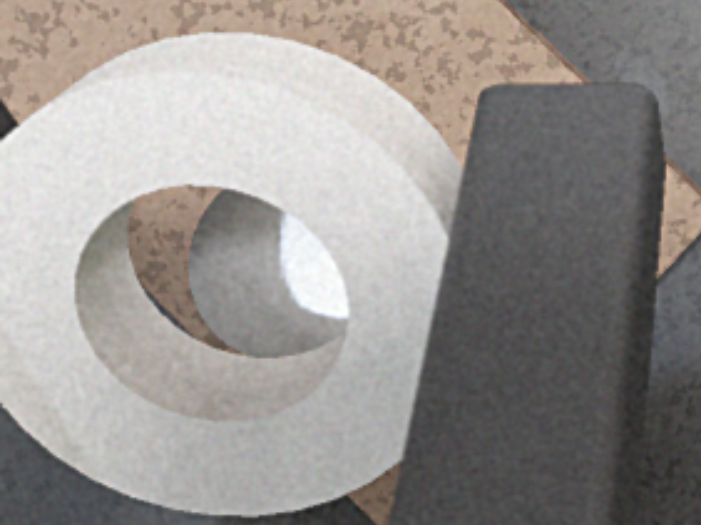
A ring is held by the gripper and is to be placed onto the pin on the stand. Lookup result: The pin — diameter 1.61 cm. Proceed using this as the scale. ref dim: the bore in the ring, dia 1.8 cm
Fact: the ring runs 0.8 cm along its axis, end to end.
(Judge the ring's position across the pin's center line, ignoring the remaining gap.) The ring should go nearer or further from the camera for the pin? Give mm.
Further, 3.2 mm.

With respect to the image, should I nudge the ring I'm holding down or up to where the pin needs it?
down

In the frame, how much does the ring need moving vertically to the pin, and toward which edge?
1.4 mm, toward the bottom edge

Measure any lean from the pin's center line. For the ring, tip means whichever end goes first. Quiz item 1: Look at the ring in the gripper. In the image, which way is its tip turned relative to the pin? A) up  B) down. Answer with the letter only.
A

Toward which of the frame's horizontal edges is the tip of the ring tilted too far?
Toward the top edge
